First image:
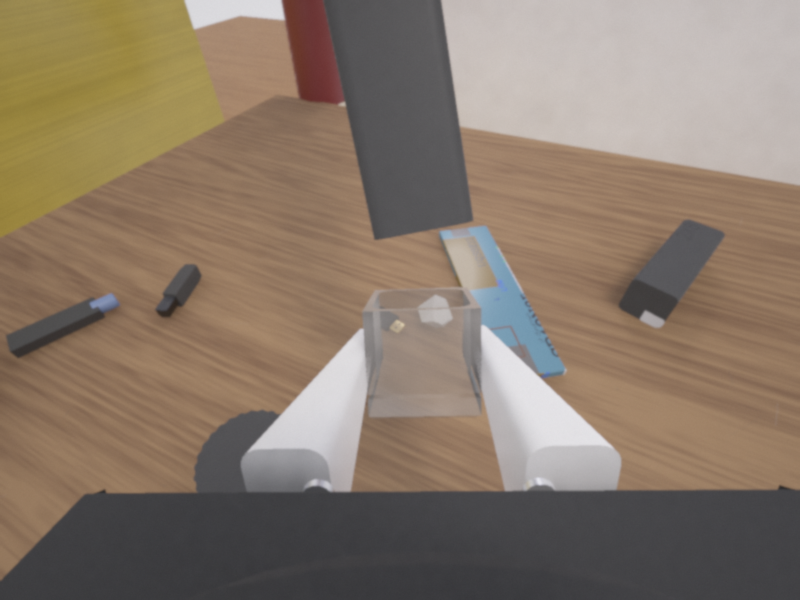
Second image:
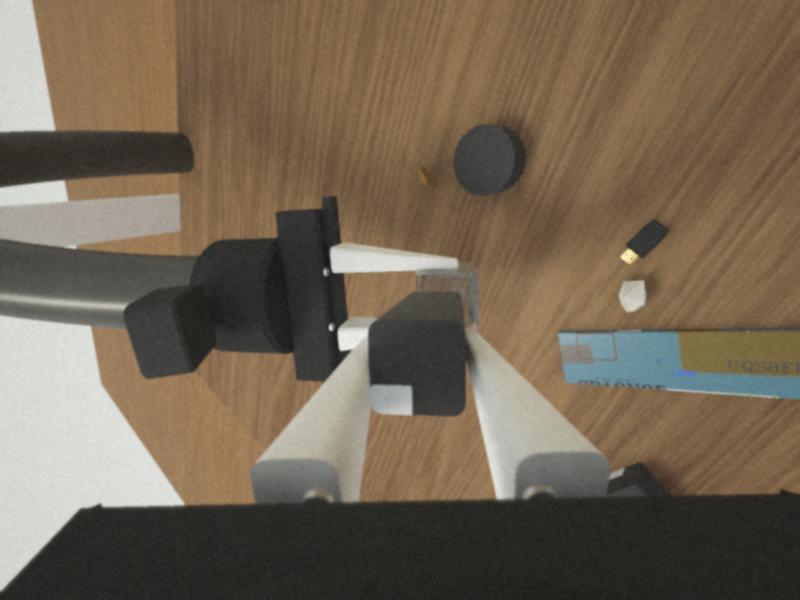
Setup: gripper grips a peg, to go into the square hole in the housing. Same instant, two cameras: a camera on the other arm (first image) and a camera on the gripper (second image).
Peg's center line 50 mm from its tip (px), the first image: (388, 31)
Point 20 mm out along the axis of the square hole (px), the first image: (418, 234)
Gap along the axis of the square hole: 22 mm

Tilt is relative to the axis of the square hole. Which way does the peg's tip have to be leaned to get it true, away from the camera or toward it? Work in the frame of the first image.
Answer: Toward

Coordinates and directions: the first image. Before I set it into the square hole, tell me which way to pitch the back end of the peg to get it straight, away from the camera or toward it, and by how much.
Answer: Away from the camera by 4°

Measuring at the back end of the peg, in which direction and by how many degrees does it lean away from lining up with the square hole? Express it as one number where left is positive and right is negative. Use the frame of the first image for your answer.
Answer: +9°
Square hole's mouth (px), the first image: (420, 297)

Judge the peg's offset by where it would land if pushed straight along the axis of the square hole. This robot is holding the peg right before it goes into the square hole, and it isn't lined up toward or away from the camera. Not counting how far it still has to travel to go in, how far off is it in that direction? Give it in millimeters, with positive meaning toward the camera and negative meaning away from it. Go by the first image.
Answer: +7 mm

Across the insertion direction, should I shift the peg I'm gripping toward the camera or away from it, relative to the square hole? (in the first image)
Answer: I should shift it away from the camera.

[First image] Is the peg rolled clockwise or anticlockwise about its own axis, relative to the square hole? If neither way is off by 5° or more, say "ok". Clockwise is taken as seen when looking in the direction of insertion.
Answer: ok
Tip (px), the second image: (434, 318)
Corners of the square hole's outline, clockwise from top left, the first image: (380, 291), (461, 288), (472, 306), (370, 309)

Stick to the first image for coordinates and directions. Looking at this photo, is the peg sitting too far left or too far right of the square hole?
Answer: It's sitting too far right.

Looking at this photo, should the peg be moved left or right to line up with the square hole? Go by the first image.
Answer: It should be moved left.
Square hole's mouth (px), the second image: (447, 303)
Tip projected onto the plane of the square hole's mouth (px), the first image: (425, 302)
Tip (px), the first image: (423, 226)
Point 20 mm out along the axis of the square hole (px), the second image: (449, 314)
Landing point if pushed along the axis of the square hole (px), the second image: (433, 306)
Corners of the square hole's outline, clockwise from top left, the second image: (419, 278), (474, 276), (474, 328), (421, 329)
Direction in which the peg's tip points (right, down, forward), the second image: [0.14, -0.11, 0.98]

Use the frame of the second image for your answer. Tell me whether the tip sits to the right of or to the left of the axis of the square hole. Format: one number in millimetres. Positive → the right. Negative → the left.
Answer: -8
